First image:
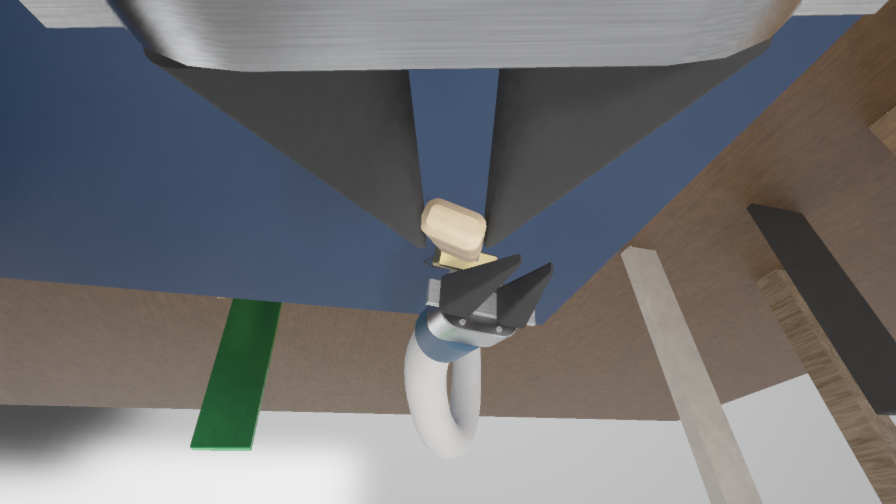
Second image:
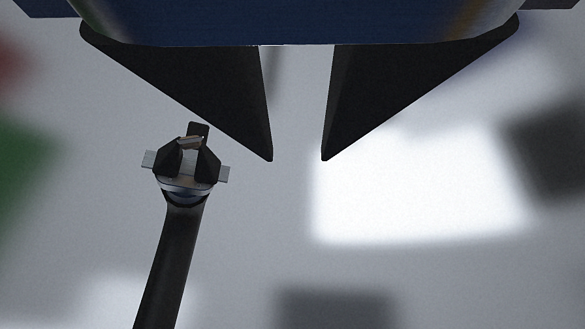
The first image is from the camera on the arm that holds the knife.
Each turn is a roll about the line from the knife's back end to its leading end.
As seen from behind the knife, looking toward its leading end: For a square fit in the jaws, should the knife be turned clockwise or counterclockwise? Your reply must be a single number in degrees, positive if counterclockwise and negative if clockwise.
23
